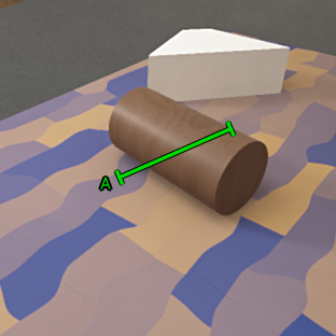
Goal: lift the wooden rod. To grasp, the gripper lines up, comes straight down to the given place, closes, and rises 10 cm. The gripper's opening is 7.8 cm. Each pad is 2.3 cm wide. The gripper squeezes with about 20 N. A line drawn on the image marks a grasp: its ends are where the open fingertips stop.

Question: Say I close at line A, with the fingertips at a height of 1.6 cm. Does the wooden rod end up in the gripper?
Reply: Yes
